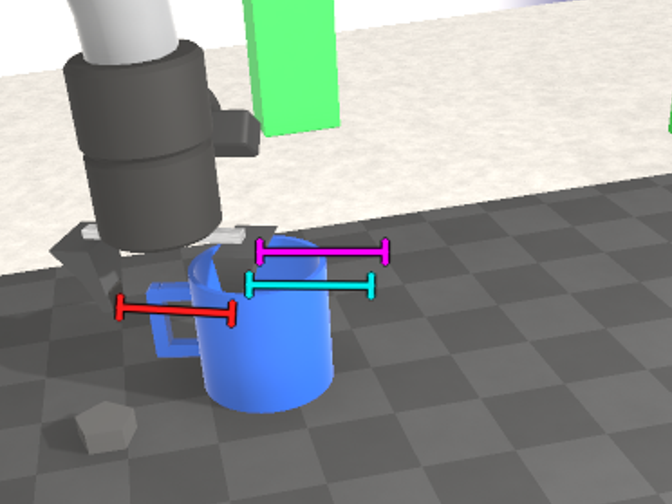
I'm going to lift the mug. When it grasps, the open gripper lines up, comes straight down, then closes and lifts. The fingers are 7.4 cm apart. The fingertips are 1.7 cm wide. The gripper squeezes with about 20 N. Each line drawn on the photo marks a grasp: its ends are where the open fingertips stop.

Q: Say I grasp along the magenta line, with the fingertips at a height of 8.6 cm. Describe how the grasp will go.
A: The fingers miss it, and close on air.
